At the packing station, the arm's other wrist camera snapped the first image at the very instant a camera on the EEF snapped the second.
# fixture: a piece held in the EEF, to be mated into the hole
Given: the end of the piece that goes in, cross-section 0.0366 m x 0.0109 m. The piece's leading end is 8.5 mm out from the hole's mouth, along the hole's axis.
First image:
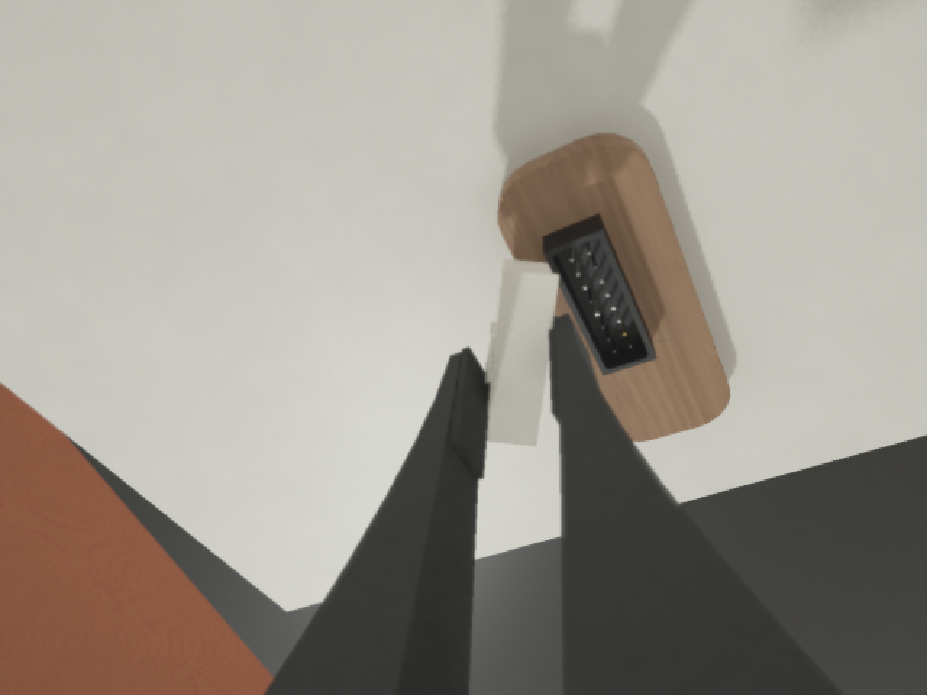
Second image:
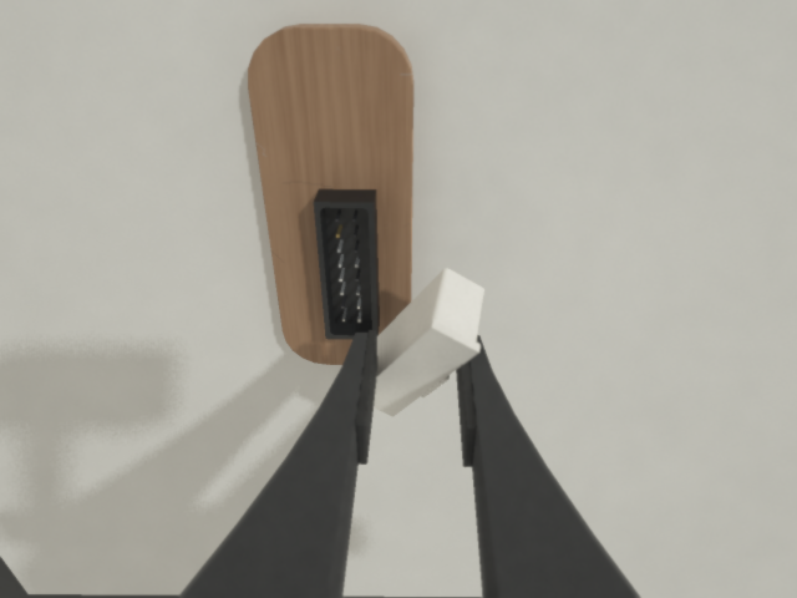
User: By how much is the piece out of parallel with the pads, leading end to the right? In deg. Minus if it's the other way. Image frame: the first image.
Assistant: -10
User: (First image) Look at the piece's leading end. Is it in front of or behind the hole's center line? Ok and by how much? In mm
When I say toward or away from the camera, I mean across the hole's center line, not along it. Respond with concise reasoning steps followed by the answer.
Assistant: The first image: leading end at (517, 337), hole at (602, 308)
The second image: leading end at (425, 316), hole at (347, 276)
Let g be the gap along the axis, d the offset away from the first image's camera, and s the offset to the right in the first image
s ≈ -20.6 mm
In the first image it looks 3.4 mm out along the axis: 0.56 g + 0.82 d + 0.09 s = 3.4
In the second image it looks 5.4 mm out along the axis: 0.52 g - 0.85 d - 0.08 s = 5.4
Solving: g = 8.4 mm, d = 0.7 mm
Answer: Behind, 0.7 mm
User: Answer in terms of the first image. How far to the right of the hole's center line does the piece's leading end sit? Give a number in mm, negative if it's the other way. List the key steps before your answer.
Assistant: Leading end at (517, 337), hole at (602, 308)
Gap along the axis ≈ 8.5 mm
Pushed straight in, it lands at (517, 316)
Its miss has a component of 85.4 px to the left
Scale that way ≈ 4.14 px/mm
Offset = 85.4 / 4.14 = 20.6 mm
Answer: -20.6
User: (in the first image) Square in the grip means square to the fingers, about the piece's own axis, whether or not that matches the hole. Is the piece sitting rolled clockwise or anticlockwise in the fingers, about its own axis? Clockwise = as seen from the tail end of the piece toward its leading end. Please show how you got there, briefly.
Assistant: Across its leading end, its midline runs from (494, 334) to (540, 339)
Square in the fingers, that would run from (496, 345) to (538, 328)
So it's rolled about 29° clockwise
Answer: Clockwise
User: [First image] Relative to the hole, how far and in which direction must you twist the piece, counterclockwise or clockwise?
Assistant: Twist it 31° counterclockwise.
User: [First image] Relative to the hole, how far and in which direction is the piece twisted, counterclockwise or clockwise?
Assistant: It's twisted 31° clockwise.
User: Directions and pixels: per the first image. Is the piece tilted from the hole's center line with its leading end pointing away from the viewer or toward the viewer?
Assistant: Away
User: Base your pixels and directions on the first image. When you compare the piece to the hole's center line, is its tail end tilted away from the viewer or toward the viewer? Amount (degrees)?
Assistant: Toward, 19°
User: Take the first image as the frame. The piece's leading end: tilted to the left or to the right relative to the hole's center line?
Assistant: Left
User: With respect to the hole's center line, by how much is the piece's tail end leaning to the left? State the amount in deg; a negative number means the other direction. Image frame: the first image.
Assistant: -5
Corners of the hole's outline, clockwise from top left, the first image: (550, 255), (598, 236), (649, 356), (606, 370)
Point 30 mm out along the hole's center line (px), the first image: (615, 390)
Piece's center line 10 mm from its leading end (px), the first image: (518, 350)
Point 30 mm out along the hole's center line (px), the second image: (331, 348)
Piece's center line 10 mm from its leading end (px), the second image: (417, 348)
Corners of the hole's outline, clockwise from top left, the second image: (319, 207), (368, 208), (372, 335), (330, 335)
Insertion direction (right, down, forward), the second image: [0.04, -0.54, 0.84]
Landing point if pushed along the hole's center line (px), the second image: (425, 298)
